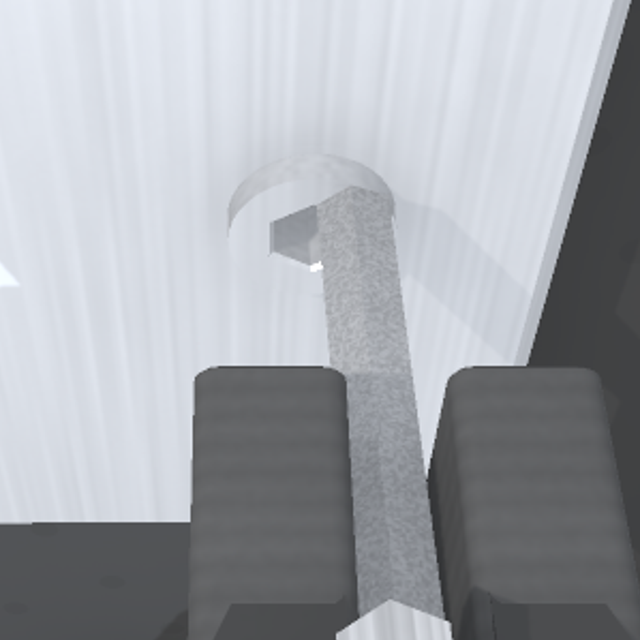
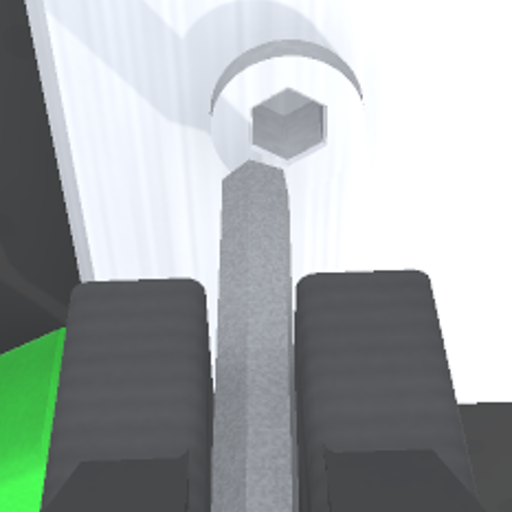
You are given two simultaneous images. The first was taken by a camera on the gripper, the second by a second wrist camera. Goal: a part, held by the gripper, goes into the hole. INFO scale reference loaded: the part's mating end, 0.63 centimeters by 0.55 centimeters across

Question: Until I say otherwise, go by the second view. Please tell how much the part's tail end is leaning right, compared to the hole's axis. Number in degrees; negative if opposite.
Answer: -1.3
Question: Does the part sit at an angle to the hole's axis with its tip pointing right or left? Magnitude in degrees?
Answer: right, 1.3°
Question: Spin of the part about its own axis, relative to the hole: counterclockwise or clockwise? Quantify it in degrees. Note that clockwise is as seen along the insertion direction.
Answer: counterclockwise, 9.5°
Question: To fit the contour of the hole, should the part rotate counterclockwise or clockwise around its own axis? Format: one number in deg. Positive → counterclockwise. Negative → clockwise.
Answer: -9.5
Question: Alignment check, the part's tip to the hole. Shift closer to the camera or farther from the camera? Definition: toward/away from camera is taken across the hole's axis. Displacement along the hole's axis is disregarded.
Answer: closer
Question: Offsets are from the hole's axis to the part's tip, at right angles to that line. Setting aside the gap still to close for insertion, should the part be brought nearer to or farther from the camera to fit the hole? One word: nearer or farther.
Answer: nearer
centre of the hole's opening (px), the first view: x=312, y=239
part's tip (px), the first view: x=354, y=211
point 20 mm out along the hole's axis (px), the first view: x=322, y=447
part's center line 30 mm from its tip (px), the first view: x=391, y=550
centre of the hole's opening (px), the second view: x=287, y=127
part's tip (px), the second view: x=256, y=185
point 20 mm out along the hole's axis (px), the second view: x=299, y=279
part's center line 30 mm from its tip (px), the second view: x=255, y=448
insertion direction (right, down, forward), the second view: [-0.01, -0.75, 0.66]
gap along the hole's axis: 2 mm
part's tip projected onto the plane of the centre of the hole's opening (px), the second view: x=255, y=175
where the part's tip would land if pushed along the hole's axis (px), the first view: x=352, y=196
